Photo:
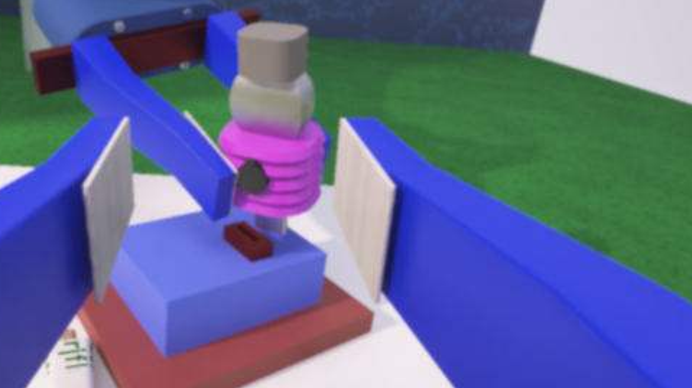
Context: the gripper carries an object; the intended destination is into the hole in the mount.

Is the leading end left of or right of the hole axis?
Right
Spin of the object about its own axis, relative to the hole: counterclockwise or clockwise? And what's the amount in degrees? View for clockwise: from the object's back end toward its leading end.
Counterclockwise, 30°
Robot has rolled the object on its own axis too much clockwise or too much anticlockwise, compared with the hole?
anticlockwise
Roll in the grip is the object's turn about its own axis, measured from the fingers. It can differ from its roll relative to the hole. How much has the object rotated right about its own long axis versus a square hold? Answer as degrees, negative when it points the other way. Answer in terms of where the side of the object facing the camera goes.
+30
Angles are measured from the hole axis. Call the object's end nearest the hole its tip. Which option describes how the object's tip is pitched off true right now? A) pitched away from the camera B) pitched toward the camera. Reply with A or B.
A
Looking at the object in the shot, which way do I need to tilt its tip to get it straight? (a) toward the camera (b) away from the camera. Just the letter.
a
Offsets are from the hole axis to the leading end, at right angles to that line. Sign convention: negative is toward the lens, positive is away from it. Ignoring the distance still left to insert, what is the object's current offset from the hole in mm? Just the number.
-3.4
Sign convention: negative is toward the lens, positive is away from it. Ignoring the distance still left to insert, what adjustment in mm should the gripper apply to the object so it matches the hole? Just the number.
3.4
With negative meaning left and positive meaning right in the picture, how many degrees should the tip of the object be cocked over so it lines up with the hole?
-5°
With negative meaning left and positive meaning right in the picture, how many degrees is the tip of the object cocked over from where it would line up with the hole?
5°
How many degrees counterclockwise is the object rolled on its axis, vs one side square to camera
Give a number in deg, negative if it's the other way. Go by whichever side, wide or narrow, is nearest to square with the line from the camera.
-24
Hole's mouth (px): (248, 233)
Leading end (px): (270, 229)
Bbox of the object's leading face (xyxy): [254, 223, 287, 235]
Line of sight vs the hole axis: 62°
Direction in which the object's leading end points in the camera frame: [0.03, 0.86, 0.52]
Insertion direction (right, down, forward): [-0.07, 0.92, 0.38]
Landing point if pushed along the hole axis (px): (269, 239)
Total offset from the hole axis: 0.92 cm
